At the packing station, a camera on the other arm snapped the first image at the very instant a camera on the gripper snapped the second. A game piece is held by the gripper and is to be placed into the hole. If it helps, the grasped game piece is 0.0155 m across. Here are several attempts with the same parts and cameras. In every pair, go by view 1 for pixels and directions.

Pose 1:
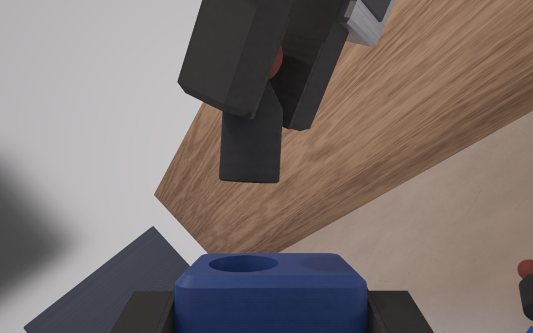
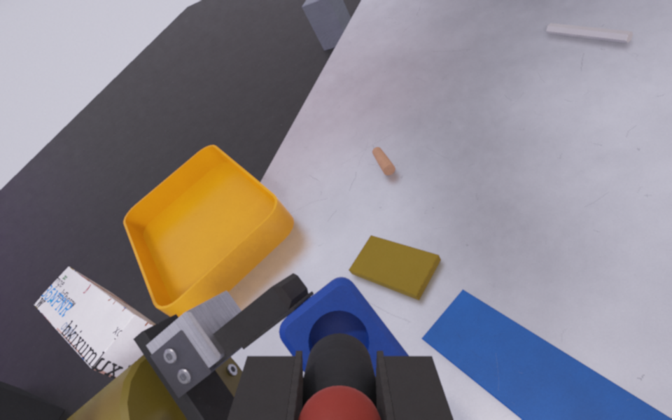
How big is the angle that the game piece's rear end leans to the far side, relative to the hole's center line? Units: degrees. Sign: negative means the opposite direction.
-3

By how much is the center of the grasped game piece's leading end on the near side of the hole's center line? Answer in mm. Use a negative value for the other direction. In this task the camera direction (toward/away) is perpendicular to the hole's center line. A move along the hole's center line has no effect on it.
1.1

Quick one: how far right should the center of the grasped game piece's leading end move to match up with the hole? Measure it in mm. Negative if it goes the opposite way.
-1.3

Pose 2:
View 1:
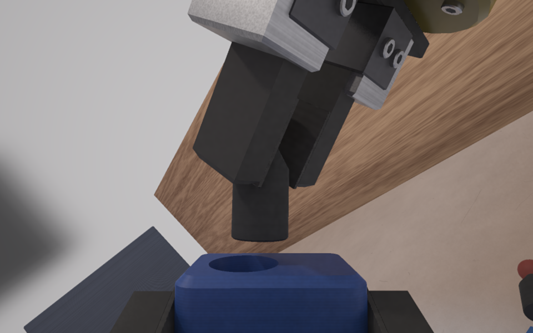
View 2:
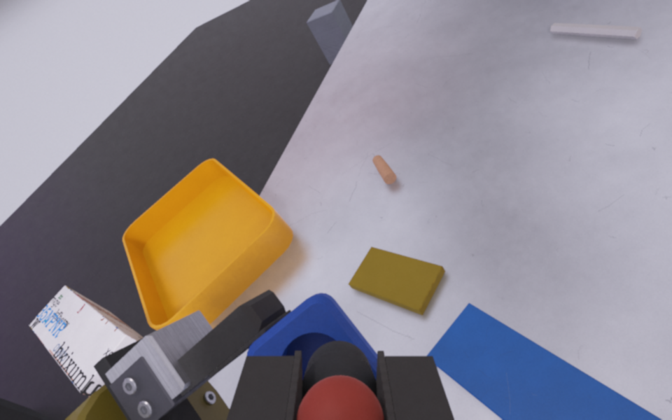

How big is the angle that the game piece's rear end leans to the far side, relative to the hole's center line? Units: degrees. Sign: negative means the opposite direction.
1

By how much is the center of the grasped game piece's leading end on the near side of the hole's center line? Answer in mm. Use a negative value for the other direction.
-4.8

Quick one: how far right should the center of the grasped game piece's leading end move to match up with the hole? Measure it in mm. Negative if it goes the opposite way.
-4.2

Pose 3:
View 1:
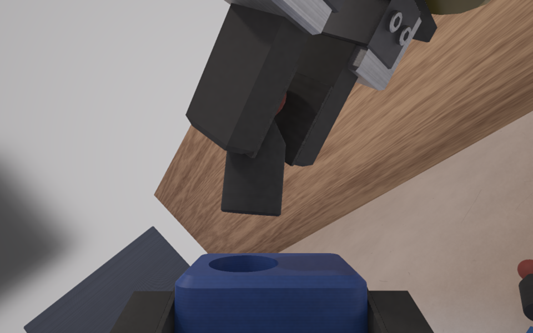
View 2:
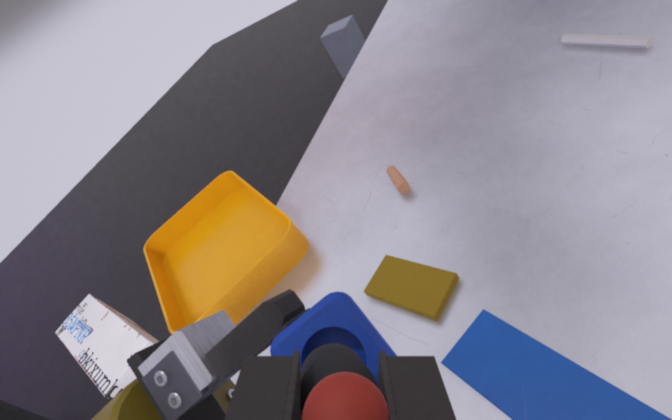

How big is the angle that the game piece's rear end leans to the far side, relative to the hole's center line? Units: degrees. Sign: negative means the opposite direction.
6

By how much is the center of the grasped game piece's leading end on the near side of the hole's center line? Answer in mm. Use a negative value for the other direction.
0.6

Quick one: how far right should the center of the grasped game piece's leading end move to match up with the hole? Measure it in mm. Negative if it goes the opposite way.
-1.7
